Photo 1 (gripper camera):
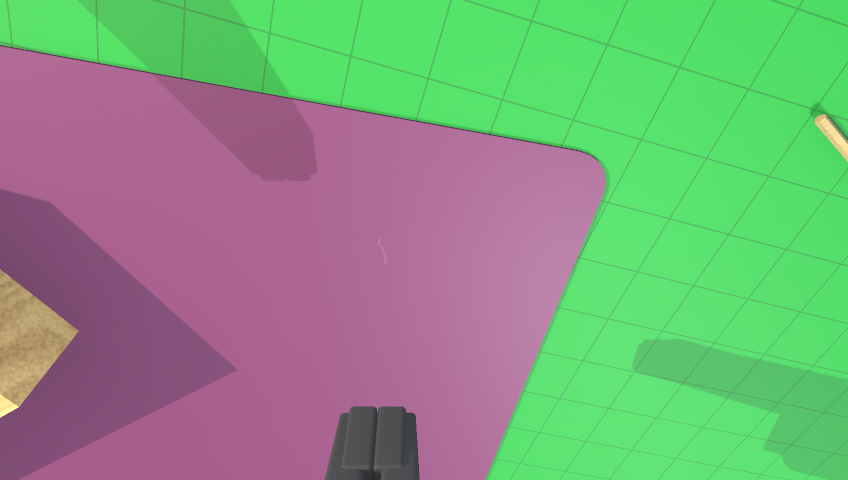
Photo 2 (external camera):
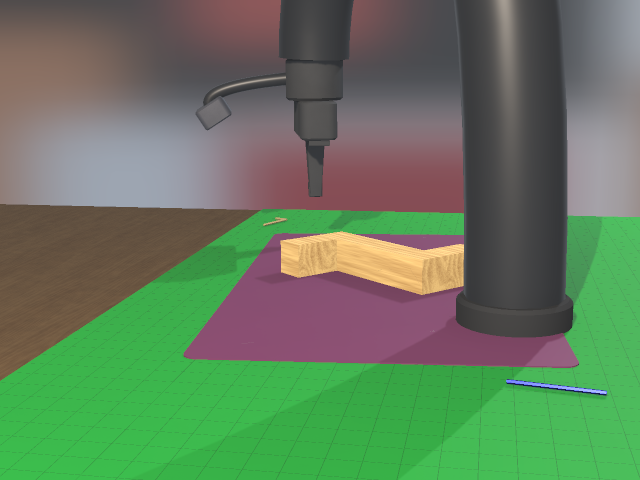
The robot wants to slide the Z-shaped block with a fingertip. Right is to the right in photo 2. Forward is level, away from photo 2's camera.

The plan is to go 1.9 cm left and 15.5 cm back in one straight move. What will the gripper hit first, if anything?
Nothing
